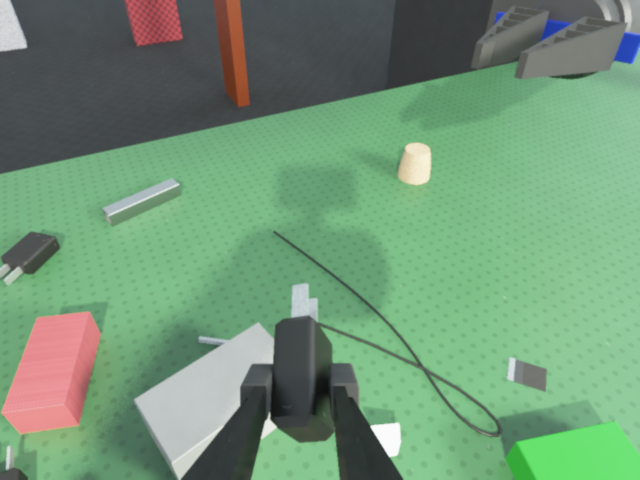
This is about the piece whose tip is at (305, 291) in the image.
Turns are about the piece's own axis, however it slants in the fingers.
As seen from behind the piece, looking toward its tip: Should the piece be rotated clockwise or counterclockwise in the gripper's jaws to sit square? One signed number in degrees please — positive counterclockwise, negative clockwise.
-17

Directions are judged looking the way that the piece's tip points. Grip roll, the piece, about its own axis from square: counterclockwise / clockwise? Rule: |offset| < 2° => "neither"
Counterclockwise

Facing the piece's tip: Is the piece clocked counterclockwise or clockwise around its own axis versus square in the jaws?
Clockwise
